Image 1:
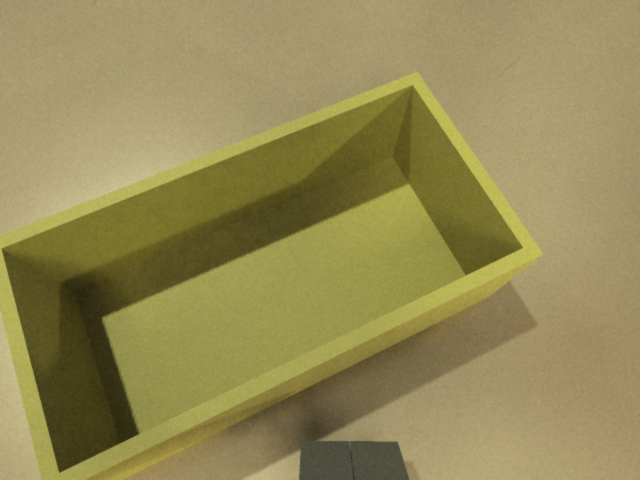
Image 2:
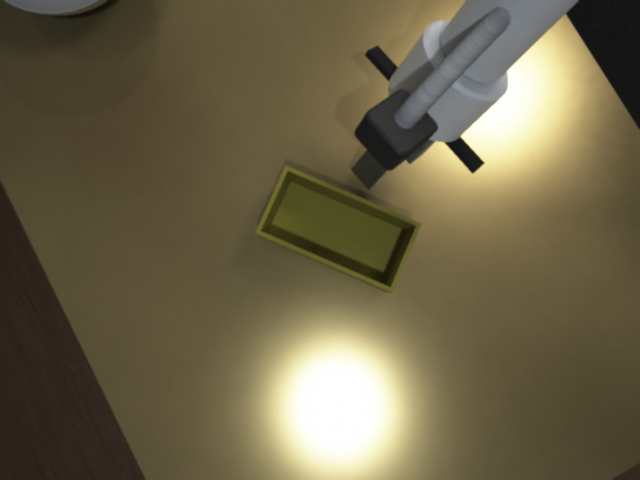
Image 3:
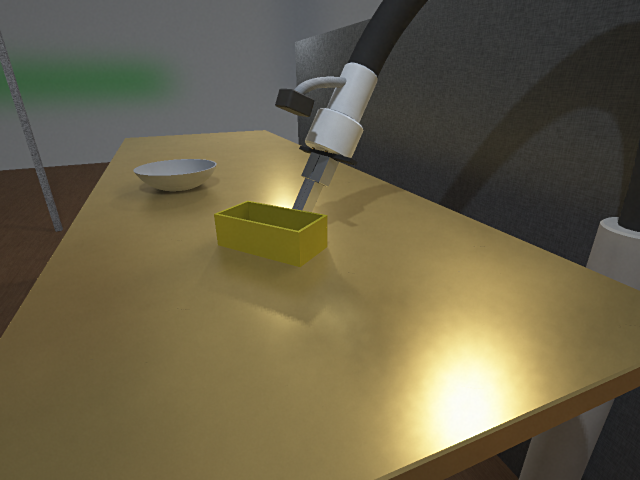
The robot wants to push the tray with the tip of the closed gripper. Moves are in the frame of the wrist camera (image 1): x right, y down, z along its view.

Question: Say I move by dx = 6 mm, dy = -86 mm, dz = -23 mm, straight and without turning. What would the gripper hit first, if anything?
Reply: The tray

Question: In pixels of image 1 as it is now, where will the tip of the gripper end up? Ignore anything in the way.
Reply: (378, 154)
